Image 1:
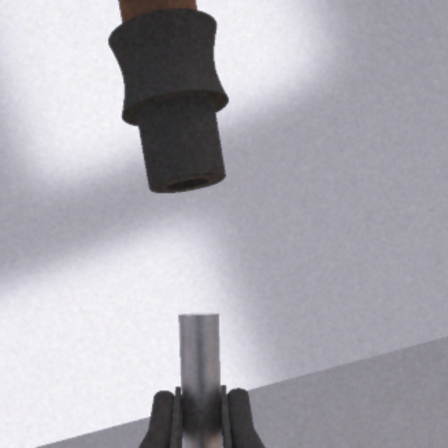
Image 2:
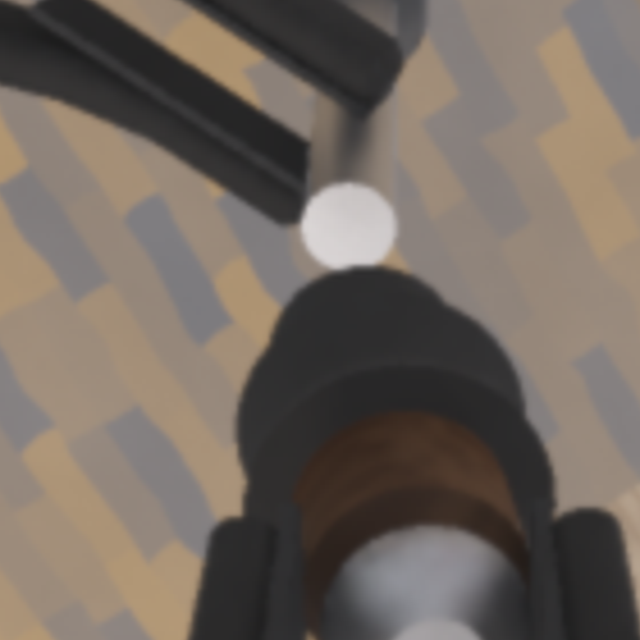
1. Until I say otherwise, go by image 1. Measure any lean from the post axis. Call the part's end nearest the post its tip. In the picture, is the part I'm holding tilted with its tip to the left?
No
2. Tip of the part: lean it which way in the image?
Left
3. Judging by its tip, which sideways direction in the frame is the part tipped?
Right
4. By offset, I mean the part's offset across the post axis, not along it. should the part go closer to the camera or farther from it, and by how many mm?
closer to the camera, 1.5 mm
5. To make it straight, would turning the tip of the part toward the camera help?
No
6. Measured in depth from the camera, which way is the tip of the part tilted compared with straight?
Toward the camera
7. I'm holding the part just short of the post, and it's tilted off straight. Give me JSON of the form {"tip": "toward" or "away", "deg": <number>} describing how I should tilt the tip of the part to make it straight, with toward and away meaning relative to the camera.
{"tip": "away", "deg": 2}
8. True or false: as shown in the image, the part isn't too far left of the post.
False
